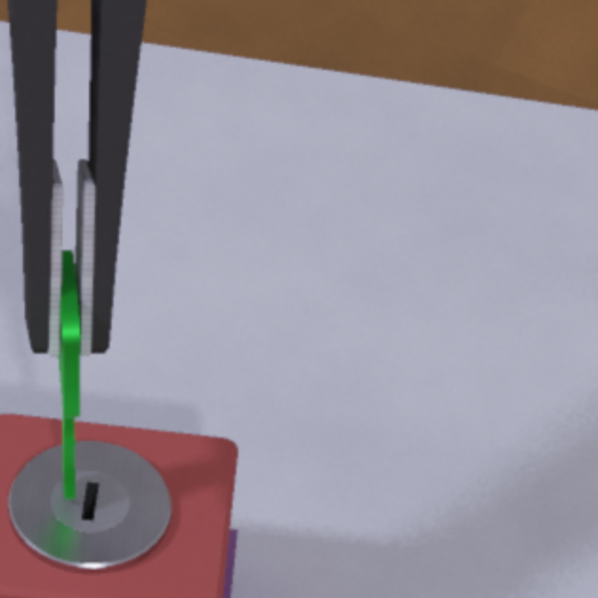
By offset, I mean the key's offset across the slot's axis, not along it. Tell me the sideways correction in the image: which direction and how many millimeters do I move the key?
Right, 4.0 mm
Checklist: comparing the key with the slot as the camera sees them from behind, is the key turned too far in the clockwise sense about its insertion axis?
No
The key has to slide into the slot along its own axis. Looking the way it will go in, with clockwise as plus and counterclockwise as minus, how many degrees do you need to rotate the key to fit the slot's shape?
+10°
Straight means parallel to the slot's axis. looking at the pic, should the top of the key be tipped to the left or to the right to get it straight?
right
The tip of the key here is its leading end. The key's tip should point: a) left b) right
a
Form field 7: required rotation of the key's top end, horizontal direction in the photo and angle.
Right, 2°
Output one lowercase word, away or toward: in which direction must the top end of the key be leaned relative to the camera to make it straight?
toward
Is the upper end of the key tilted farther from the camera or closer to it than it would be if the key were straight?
farther
